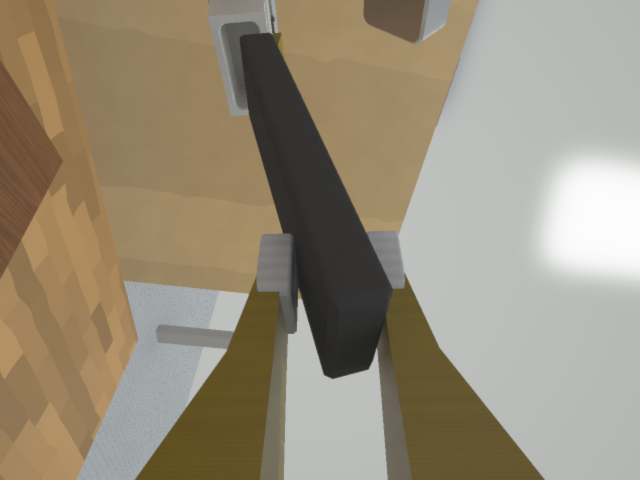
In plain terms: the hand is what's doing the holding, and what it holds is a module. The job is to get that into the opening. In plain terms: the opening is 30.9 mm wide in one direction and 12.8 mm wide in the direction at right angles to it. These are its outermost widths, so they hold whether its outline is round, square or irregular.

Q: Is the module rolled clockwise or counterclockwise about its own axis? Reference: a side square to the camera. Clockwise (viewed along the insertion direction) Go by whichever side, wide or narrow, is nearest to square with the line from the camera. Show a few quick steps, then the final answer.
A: Across its tip, its midline runs from (248, 78) to (271, 75)
Square to the camera, that would run from (248, 81) to (270, 73)
So it's rolled about 14° clockwise
Answer: clockwise
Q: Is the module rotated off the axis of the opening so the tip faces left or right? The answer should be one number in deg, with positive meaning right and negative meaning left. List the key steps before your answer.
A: Tip at (259, 77)
50 mm back along its center line: (293, 170)
If it were straight, that would be at (265, 176)
The difference has a component of 28.0 px right
At about 4.0 px/mm, that's 28.0 / 4.0 = 7.0 mm
Its tail end leans asin(7.0 / 50) = 8° that way, so its tip points left
Answer: -8
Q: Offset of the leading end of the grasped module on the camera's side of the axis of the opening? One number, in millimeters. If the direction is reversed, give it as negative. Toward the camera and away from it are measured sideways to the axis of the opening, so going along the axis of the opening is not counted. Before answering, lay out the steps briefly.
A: Tip at (259, 77), opening at (246, 69)
Gap along the axis ≈ 11.8 mm
Pushed straight in, it lands at (258, 60)
Its miss has a component of 9.0 px toward the camera
Scale that way ≈ 2.79 px/mm
Offset = 9.0 / 2.79 = 3.2 mm
Answer: +3.2
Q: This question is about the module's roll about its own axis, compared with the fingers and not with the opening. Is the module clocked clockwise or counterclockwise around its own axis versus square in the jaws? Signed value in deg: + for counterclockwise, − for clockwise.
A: -3
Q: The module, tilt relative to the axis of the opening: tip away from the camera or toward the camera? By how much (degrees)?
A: away, 2°
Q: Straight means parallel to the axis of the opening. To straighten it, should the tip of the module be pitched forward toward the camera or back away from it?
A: The tip should be pitched forward toward the camera.
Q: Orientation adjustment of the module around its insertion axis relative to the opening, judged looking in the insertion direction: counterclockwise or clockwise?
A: counterclockwise
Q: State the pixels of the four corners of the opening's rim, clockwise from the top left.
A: (218, 24), (257, 21), (270, 106), (236, 109)
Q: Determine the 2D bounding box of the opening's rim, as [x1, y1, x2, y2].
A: [218, 21, 270, 109]
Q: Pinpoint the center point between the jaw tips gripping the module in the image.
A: (329, 255)
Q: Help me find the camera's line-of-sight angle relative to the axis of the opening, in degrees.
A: 26°
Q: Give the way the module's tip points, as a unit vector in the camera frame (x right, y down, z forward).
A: [-0.27, -0.73, 0.63]
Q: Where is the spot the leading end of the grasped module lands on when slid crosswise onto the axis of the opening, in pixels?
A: (246, 86)
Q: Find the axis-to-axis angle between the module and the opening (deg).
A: 8°
